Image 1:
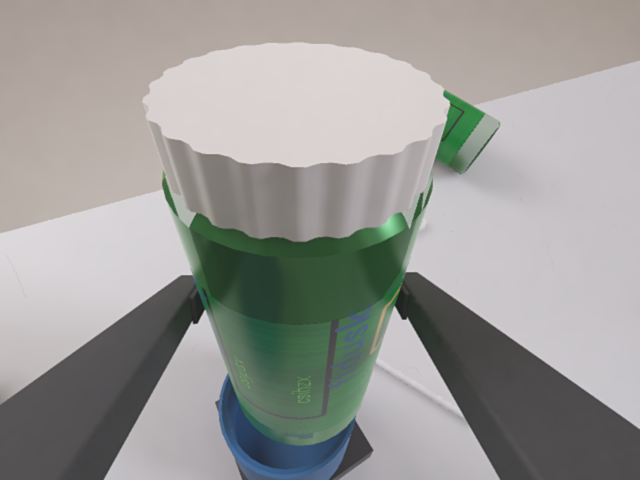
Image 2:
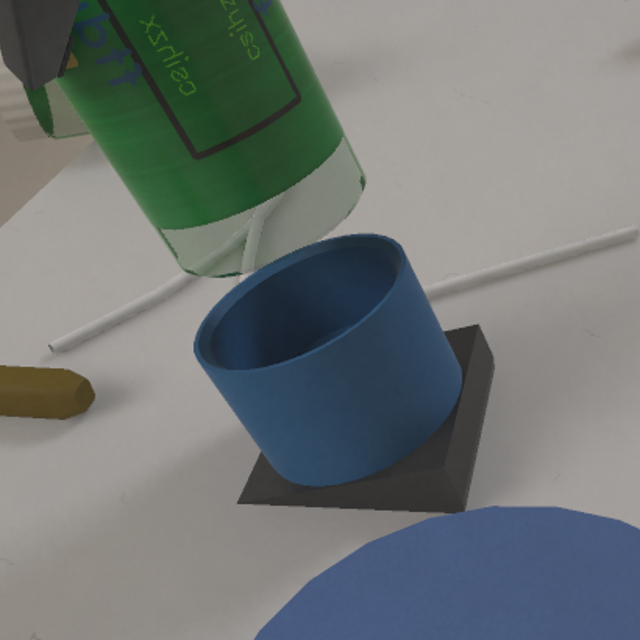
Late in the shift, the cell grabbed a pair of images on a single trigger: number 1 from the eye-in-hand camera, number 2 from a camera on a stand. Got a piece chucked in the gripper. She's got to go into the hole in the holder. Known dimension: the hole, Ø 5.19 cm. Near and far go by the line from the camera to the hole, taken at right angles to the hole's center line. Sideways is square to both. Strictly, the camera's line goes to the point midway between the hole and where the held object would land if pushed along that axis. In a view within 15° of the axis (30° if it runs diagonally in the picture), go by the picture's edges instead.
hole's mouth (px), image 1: [288, 395]
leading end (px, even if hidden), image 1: [301, 373]
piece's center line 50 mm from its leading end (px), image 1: [301, 299]
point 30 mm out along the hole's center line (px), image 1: [286, 364]
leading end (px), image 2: [276, 222]
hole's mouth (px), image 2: [299, 298]
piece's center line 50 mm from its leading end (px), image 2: [163, 26]
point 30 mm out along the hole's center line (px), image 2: [240, 197]
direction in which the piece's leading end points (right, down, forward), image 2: [0.31, 0.75, 0.59]
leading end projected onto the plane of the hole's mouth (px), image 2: [311, 284]
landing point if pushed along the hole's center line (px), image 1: [301, 392]
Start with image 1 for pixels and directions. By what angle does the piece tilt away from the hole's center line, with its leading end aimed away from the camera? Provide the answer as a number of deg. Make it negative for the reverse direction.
0
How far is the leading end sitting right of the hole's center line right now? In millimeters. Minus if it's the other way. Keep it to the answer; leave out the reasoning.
6
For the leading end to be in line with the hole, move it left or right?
left
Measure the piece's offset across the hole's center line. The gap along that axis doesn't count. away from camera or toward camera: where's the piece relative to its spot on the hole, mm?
away from camera, 1 mm
